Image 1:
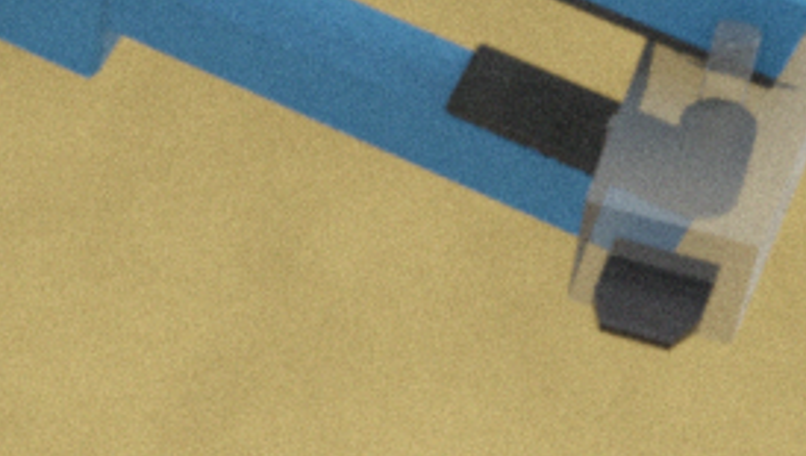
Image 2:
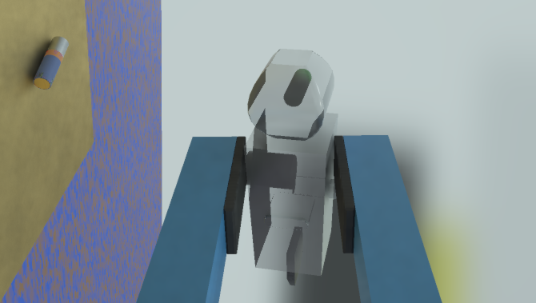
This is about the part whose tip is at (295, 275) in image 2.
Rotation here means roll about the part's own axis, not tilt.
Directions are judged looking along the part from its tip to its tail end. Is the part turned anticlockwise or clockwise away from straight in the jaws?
Anticlockwise

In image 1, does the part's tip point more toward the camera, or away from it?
Toward

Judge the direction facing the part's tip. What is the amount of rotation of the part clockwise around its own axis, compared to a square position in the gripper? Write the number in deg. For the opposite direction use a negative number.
-11.0

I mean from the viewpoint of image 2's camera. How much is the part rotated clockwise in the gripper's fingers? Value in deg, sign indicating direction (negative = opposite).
11.0

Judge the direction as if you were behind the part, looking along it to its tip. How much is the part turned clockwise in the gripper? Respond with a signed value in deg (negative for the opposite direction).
11.0

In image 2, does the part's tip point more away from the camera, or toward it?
Away
